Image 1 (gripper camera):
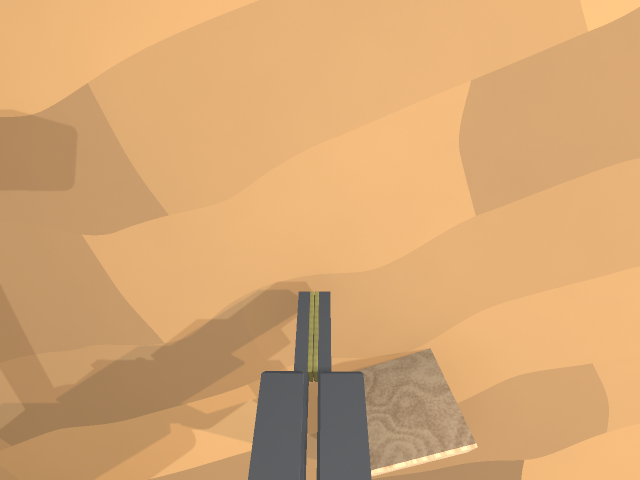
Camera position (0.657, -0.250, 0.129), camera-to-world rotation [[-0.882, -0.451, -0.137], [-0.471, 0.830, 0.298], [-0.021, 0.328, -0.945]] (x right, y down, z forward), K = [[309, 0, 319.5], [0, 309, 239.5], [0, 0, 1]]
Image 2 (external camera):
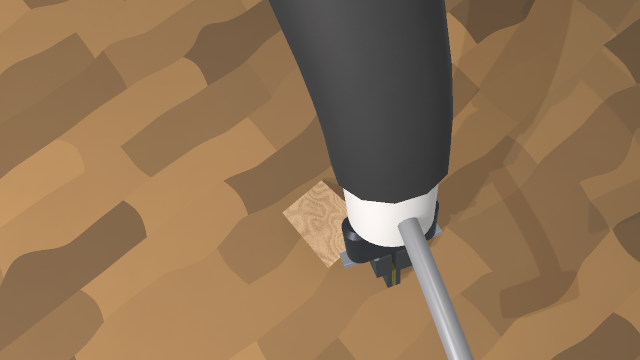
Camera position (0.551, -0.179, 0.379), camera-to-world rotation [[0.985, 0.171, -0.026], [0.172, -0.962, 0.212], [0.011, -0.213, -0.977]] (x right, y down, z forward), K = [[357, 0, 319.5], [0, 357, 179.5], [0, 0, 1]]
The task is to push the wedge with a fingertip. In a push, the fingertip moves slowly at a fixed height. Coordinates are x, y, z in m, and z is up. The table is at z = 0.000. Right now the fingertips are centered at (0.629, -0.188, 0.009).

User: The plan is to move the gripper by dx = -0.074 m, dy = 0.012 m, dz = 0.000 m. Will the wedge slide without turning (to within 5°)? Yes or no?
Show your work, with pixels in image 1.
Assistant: The push goes from (315, 298) to (438, 381).
In image 1, it goes mostly right.
The center of mass is at (401, 429). Projected to the push's height, it's at (397, 414).
The push's line passes above the center of mass.
Pushing right, above the center of mass, turns it clockwise.
Answer: No

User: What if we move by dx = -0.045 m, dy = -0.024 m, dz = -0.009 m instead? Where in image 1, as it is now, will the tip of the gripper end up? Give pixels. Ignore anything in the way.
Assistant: (425, 289)

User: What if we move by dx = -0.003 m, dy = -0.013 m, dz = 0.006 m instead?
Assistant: (336, 283)
